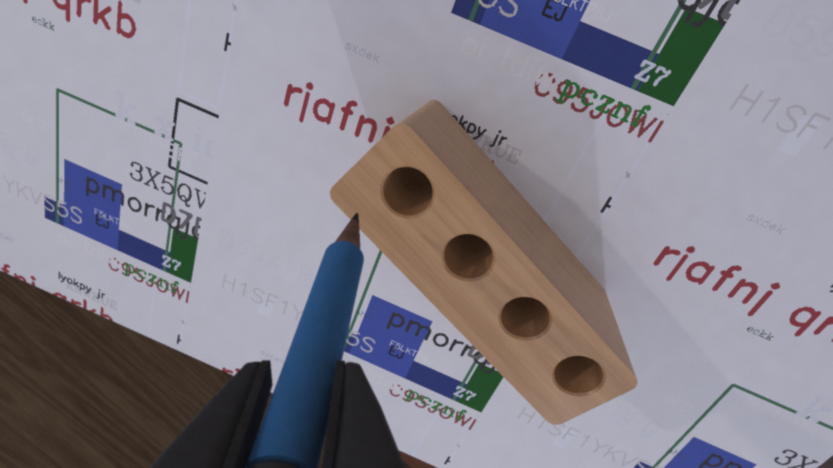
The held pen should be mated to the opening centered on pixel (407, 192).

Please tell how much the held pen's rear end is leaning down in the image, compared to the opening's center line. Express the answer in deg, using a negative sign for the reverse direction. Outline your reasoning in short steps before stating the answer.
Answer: Leading end at (356, 214)
50 mm back along its center line: (324, 325)
If it were straight, that would be at (279, 299)
The difference has a component of 24.5 px down in the image
At about 4.11 px/mm, that's 24.5 / 4.11 = 6.0 mm
Its rear end leans asin(6.0 / 50) = 7° that way, so its leading end points up in the image
So: 7
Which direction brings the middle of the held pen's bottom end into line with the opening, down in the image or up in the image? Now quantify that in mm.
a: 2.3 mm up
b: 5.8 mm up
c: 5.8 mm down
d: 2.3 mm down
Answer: a
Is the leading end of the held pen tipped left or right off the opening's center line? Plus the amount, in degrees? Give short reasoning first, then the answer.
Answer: Leading end at (356, 214)
50 mm back along its center line: (324, 325)
If it were straight, that would be at (279, 299)
The difference has a component of 39.5 px right
At about 4.53 px/mm, that's 39.5 / 4.53 = 8.7 mm
Its rear end leans asin(8.7 / 50) = 10° that way, so its leading end points left
So: Left, 10 deg
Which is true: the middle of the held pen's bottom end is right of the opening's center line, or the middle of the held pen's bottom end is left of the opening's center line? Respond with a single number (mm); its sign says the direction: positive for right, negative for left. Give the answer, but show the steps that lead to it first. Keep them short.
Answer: Leading end at (356, 214), opening at (407, 192)
Gap along the axis ≈ 16.9 mm
Pushed straight in, it lands at (372, 196)
Its miss has a component of 34.7 px left
Scale that way ≈ 2.89 px/mm
Offset = 34.7 / 2.89 = 12.0 mm
So: -12.0
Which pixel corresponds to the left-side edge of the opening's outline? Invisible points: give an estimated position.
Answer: (382, 190)
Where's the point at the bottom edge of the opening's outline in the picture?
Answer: (407, 216)
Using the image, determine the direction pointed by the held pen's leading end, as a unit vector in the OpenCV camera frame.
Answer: [0.02, -0.50, 0.86]
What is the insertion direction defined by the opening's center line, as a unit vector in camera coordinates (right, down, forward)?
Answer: [0.20, -0.39, 0.90]
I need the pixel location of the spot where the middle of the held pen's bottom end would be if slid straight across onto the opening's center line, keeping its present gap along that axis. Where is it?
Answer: (394, 209)
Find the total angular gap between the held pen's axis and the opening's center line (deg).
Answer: 12 deg
